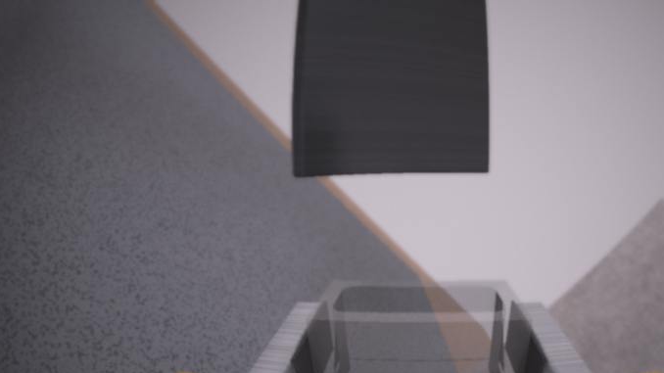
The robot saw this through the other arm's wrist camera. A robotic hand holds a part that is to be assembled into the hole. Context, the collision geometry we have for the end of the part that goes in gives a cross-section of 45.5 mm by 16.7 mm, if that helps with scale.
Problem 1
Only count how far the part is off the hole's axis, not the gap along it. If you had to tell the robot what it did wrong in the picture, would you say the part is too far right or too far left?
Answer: I'd say it's too far left.

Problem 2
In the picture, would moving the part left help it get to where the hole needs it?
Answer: No

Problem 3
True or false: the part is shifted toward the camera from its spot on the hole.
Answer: True

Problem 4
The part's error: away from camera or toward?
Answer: Toward the camera.
